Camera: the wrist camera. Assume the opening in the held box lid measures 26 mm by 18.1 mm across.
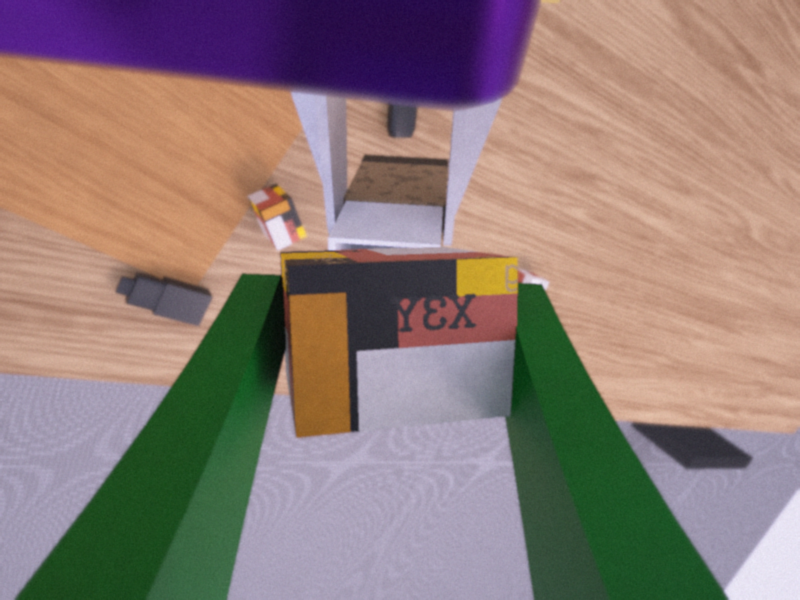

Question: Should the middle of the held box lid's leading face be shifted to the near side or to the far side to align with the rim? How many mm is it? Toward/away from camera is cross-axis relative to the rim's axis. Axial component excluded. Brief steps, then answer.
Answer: Leading end at (365, 308), rim at (383, 276)
Gap along the axis ≈ 30.7 mm
Pushed straight on, it lands at (384, 240)
Its miss has a component of 34.5 px to the near side
Scale that way ≈ 3.92 px/mm
Offset = 34.5 / 3.92 = 8.8 mm
=> Far side, 8.8 mm

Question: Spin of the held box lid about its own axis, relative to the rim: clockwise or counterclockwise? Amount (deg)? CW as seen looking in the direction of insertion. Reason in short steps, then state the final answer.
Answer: Across its leading end, its midline runs from (364, 248) to (367, 366)
Matched to the rim, that would run from (365, 248) to (365, 366)
So it's rolled about 1° counterclockwise
=> Counterclockwise, 1 degree

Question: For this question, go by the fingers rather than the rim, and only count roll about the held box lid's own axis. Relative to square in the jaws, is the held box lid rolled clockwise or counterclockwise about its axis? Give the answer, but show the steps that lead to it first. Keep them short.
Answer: Across its leading end, its midline runs from (364, 248) to (367, 366)
Square in the fingers, that would run from (367, 248) to (364, 366)
So it's rolled about 3° counterclockwise
=> Counterclockwise

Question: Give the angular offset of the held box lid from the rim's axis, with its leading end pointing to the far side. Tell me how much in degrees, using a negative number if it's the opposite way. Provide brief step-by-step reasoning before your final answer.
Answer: Leading end at (365, 308)
30 mm back along its center line: (406, 342)
If it were straight, that would be at (335, 419)
The difference has a component of 75.3 px to the near side
At about 6.04 px/mm, that's 75.3 / 6.04 = 12.5 mm
Its rear end leans asin(12.5 / 30) = 25° that way, so its leading end points to the far side
=> 25
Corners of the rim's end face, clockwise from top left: (328, 237), (440, 245), (435, 312), (330, 304)
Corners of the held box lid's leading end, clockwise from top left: (279, 251), (443, 246), (443, 360), (285, 372)
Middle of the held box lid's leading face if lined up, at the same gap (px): (365, 349)
